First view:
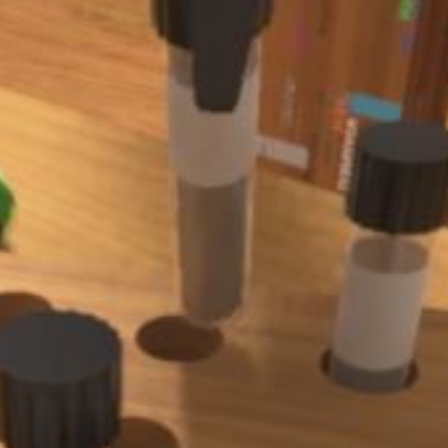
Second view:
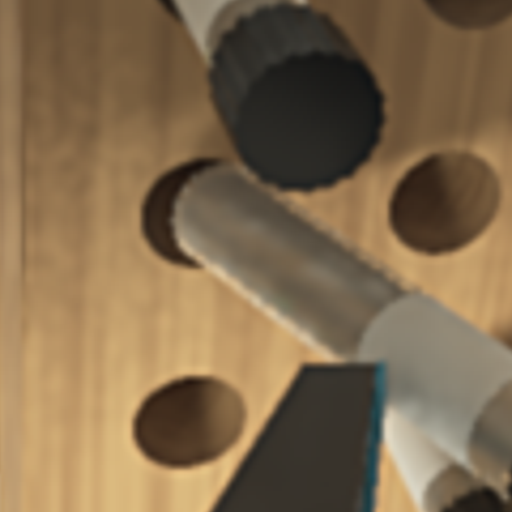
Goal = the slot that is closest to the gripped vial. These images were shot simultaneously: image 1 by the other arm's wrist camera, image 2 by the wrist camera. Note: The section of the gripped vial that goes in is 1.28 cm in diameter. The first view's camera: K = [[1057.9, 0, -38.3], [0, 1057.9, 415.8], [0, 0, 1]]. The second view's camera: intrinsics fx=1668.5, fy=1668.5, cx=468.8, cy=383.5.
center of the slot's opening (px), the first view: [179, 337]
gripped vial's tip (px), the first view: [211, 303]
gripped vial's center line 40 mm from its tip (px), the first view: [212, 141]
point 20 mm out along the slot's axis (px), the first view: [183, 242]
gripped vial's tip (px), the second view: [213, 207]
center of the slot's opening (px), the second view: [202, 214]
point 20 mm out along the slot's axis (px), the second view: [238, 294]
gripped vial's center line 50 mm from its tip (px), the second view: [477, 400]
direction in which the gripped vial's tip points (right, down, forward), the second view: [-0.66, -0.47, 0.59]
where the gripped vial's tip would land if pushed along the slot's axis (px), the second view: [199, 177]
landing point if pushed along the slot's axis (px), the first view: [209, 339]

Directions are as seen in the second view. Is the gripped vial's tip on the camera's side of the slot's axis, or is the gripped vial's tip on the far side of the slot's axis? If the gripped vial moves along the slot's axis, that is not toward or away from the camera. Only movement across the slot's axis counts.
camera's side

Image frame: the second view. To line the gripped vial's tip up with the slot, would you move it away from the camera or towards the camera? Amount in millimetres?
away, 5.3 mm

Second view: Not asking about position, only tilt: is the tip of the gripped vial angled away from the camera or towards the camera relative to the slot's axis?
towards

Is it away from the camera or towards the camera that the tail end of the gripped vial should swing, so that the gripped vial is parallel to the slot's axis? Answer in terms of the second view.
towards

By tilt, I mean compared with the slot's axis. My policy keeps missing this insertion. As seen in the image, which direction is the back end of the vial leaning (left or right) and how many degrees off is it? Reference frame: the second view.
Right, 20 degrees

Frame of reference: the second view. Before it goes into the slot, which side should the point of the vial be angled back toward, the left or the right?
It should be angled back toward the right.

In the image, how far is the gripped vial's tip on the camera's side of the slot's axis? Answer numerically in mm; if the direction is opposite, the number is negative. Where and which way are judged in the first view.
0.3
